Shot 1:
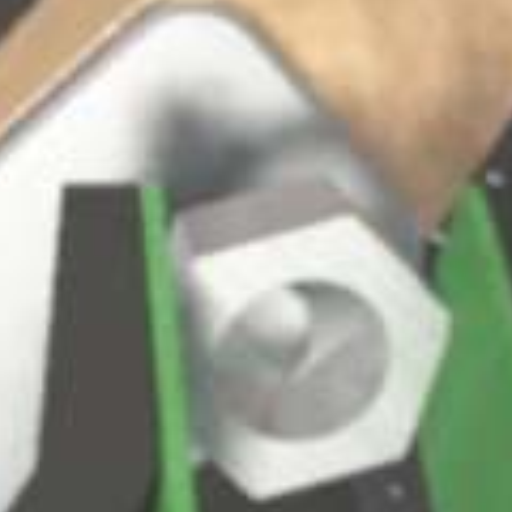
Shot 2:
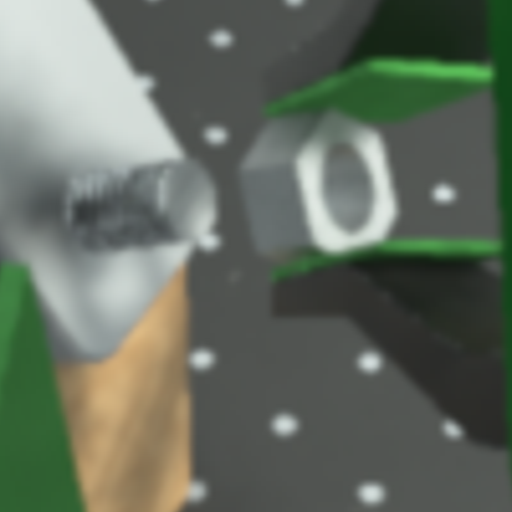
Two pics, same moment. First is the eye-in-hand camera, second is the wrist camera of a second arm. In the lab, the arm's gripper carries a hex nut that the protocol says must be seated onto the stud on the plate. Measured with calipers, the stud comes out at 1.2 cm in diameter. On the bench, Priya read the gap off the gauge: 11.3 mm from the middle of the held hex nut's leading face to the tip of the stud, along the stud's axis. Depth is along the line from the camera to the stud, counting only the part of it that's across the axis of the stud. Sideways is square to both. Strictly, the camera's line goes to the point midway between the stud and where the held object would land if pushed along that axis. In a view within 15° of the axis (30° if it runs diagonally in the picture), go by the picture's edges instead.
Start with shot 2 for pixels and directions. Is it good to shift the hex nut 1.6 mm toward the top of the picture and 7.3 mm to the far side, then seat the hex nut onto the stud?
Not yet. That move goes the wrong way. Move the hex nut 1.6 mm toward the top of the picture and 7.3 mm to the near side. Then slide it straight on.
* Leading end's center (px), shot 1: (278,306)
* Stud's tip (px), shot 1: (245,337)
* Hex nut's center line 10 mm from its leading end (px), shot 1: (303,361)
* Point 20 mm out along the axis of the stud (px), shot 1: (288,447)
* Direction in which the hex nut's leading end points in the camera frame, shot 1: [0.00, -0.32, 0.95]
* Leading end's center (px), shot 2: (288,197)
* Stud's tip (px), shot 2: (189,199)
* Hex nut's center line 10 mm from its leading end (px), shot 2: (346,188)
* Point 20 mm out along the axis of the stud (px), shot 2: (304,182)
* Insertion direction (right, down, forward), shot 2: [-0.84, 0.08, 0.53]
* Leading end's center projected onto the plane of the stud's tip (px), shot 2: (225,206)
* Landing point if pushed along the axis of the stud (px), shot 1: (254,255)
